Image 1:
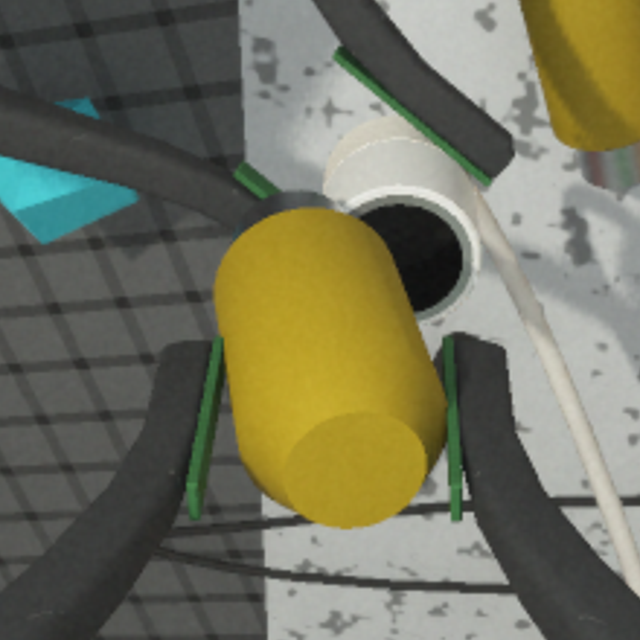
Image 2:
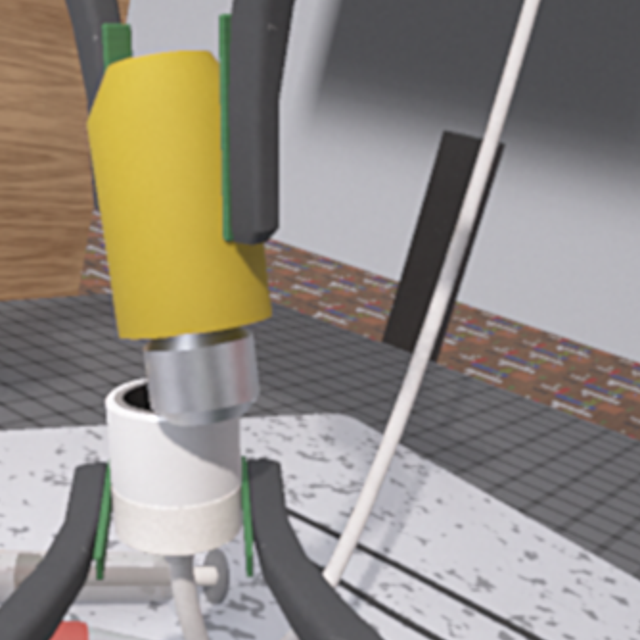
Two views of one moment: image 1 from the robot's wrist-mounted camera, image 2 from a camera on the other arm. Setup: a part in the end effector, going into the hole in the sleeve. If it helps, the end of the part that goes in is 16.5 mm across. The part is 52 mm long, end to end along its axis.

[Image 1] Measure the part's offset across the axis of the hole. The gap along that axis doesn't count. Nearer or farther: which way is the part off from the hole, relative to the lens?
Nearer
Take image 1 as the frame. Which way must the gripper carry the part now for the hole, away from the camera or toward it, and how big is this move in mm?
Away from the camera, 3 mm.
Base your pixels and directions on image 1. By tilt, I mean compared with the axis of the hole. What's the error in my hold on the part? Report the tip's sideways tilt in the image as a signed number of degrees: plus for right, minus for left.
-11°
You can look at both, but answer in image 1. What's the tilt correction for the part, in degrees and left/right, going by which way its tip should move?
11° right
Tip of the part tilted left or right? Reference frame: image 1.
Left
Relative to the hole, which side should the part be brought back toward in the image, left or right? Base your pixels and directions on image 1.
Right
